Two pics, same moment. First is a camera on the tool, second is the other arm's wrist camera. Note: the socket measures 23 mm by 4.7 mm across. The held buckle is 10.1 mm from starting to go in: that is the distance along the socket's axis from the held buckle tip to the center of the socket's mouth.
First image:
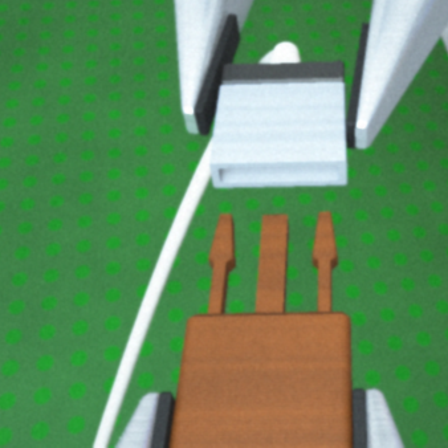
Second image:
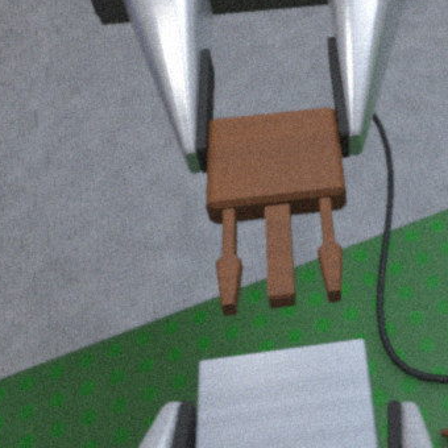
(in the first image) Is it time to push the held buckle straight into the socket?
Yes. It's lined up and straight, so slide it straight in.

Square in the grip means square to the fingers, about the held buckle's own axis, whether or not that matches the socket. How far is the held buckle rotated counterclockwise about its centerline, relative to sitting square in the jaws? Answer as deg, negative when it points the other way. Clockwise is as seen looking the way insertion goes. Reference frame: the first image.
0

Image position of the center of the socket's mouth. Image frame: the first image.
(278, 174)

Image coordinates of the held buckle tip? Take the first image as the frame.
(276, 219)

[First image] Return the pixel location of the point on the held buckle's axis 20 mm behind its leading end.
(269, 323)

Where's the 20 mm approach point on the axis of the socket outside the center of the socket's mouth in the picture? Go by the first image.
(273, 268)

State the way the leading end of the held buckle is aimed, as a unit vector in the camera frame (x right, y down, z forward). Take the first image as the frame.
[0.00, -0.70, 0.71]

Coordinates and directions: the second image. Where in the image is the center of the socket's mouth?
(284, 360)

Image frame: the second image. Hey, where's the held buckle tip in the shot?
(282, 303)

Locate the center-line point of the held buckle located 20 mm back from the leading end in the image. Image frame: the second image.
(277, 206)

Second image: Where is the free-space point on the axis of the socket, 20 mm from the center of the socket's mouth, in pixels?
(279, 252)

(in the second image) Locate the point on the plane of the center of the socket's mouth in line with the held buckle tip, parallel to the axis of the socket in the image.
(284, 360)

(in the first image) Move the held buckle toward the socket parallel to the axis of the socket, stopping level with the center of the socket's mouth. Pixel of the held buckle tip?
(278, 174)
